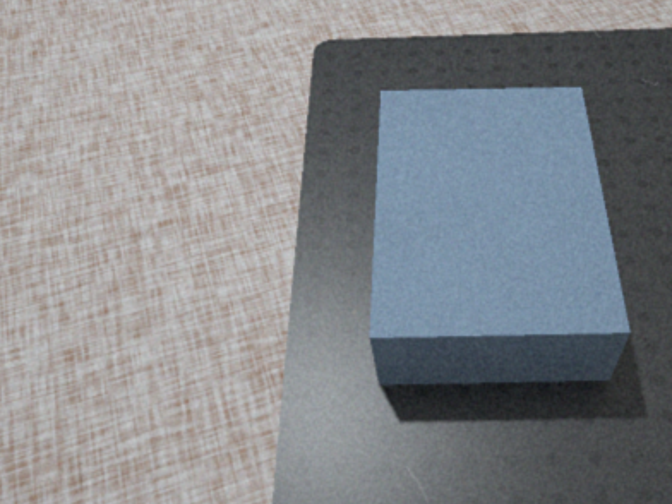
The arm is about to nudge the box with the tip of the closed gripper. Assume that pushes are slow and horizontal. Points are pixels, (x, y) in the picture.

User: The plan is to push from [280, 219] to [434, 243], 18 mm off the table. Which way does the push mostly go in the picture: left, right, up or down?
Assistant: right

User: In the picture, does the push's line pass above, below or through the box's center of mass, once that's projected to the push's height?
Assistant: Below it

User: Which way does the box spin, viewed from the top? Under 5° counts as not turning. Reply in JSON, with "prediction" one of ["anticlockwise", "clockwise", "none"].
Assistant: {"prediction": "anticlockwise"}
